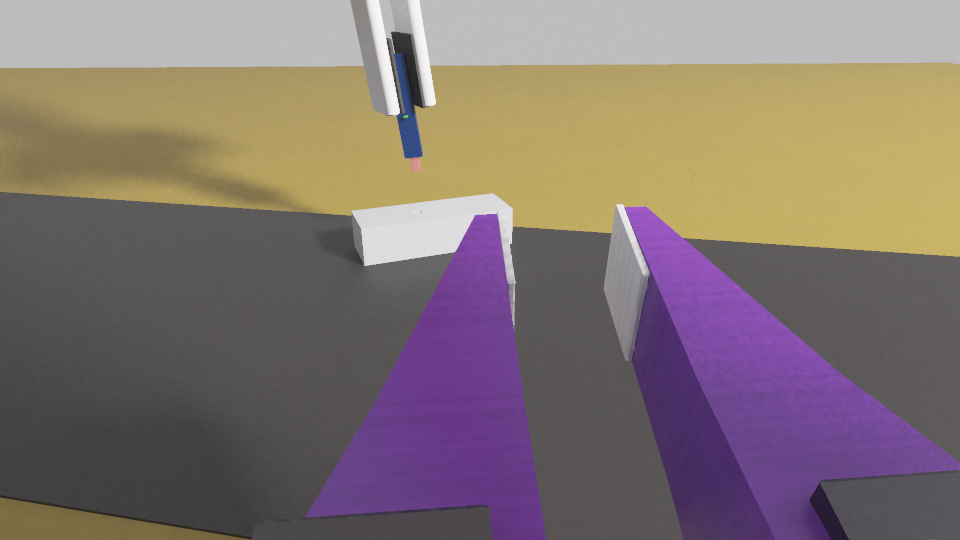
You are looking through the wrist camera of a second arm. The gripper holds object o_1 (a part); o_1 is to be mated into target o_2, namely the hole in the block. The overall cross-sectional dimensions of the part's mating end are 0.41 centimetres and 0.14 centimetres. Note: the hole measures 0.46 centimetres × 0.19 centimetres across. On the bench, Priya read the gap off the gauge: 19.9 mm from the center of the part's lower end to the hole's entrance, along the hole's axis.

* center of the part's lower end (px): (416, 170)
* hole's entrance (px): (417, 212)
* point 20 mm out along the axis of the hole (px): (414, 169)
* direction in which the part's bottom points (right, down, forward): [0.12, 0.88, 0.47]
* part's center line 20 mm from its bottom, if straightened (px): (414, 124)
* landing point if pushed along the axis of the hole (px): (418, 212)
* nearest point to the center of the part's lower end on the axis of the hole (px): (414, 169)

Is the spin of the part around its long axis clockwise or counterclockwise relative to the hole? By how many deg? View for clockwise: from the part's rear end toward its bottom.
Can't tell exactly from this view: somewhere between 62 degrees clockwise and 11 degrees clockwise. A closer look or another angle would help.

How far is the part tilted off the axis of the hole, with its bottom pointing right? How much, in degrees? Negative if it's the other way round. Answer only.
7

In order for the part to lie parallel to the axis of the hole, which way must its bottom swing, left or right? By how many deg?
7 degrees left
